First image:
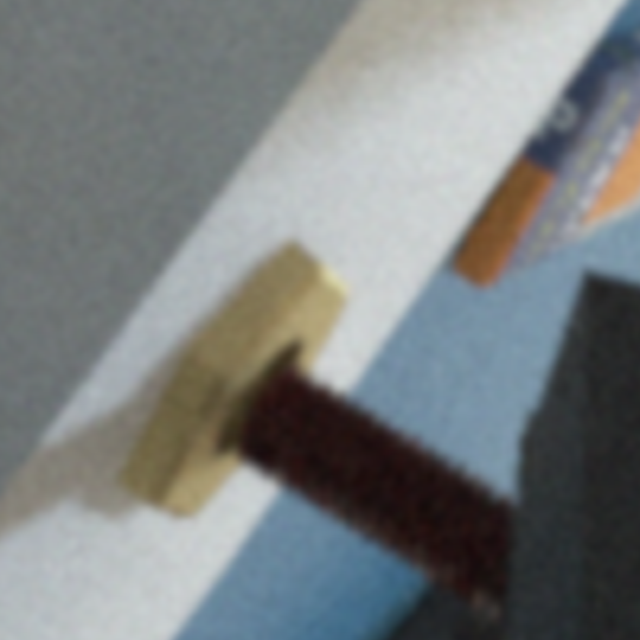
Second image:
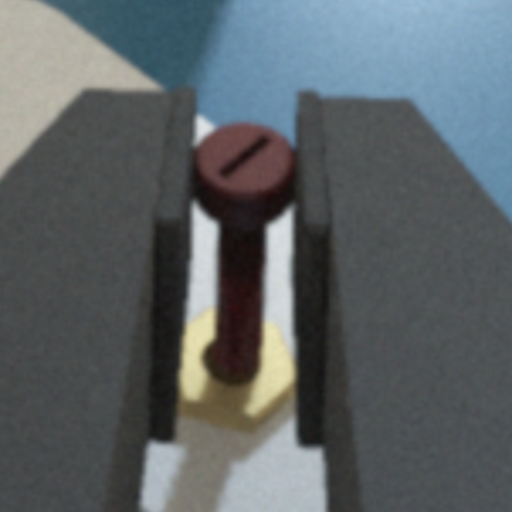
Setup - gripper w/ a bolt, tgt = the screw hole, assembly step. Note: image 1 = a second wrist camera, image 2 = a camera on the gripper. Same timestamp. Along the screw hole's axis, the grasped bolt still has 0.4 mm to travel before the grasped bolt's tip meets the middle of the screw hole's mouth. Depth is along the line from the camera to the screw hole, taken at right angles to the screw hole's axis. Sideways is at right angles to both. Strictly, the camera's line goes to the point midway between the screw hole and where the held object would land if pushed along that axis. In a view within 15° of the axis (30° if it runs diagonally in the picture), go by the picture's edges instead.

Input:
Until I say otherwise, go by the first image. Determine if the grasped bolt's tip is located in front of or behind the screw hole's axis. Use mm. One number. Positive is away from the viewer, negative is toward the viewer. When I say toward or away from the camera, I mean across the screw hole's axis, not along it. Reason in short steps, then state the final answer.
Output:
The first image: tip at (266, 411), screw hole at (259, 398)
The second image: tip at (238, 355), screw hole at (231, 360)
Let g be the gap along the axis, d the offset away from the first image's camera, and s the offset downward in the first image
s ≈ 0.2 mm
In the first image it looks 0.5 mm out along the axis: 0.97 g + 0.23 d = 0.5
In the second image it looks 0.4 mm across the axis (right is positive): 0.54 d + 0.84 s = 0.4
Solving: g = 0.4 mm, d = 0.4 mm
Answer: 0.4
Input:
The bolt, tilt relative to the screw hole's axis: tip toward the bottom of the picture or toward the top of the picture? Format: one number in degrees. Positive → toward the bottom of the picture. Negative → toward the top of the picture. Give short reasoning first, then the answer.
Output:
Tip at (266, 411)
10 mm back along its center line: (501, 556)
If it were straight, that would be at (492, 579)
The difference has a component of 23.2 px toward the top of the picture
At about 30.28 px/mm, that's 23.2 / 30.28 = 0.8 mm
Its rear end leans asin(0.8 / 10) = 5° that way, so its tip points toward the bottom of the picture
Answer: 5
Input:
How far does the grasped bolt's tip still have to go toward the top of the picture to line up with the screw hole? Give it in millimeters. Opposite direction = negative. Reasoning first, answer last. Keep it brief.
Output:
Tip at (266, 411), screw hole at (259, 398)
Gap along the axis ≈ 0.4 mm
Pushed straight in, it lands at (258, 405)
Its miss has a component of 7.0 px toward the bottom of the picture
Scale that way ≈ 29.61 px/mm
Offset = 7.0 / 29.61 = 0.2 mm
Answer: 0.2
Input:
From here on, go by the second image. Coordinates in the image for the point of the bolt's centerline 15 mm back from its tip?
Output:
(242, 226)
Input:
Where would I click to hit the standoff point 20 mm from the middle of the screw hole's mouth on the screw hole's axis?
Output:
(268, 183)
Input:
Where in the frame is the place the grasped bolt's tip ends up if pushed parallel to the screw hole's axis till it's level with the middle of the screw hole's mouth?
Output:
(237, 358)
